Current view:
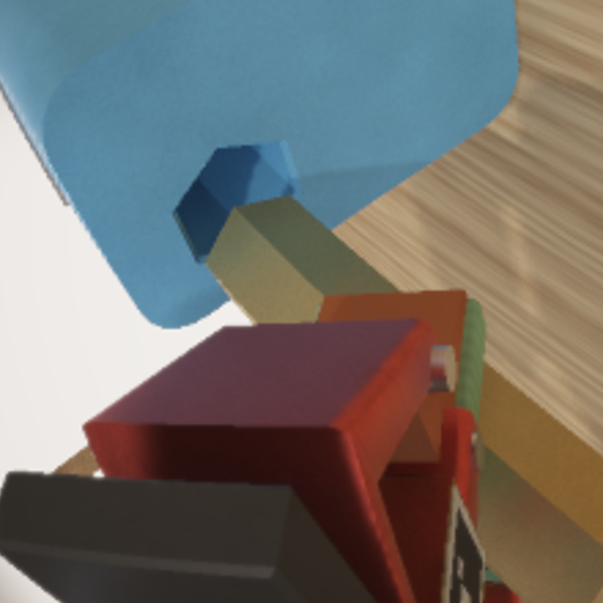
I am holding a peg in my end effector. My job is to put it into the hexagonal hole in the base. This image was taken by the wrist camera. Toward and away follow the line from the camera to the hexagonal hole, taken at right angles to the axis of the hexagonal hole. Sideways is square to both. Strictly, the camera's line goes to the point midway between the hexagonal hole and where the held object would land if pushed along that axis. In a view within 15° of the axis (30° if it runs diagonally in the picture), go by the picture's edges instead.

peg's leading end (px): [260, 248]
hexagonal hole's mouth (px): [240, 202]
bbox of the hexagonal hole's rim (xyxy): [180, 145, 296, 258]
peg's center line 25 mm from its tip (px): [338, 326]
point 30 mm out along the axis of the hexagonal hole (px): [336, 304]
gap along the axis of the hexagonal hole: 7.8 mm
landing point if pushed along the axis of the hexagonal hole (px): [238, 224]
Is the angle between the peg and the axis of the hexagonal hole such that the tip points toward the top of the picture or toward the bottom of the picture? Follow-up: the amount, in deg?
2° down
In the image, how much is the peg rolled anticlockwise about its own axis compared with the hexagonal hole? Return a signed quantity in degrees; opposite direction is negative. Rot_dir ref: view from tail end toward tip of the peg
6
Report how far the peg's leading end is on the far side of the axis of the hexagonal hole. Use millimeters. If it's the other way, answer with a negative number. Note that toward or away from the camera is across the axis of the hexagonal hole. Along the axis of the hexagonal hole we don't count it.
3.7
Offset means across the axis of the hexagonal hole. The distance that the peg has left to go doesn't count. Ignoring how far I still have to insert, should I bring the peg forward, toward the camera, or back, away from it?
I should bring it forward.
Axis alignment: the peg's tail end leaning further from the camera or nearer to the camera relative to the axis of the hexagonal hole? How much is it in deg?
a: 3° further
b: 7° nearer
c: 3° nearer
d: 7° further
b
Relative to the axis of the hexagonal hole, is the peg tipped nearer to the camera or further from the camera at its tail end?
nearer
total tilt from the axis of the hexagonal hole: 7°
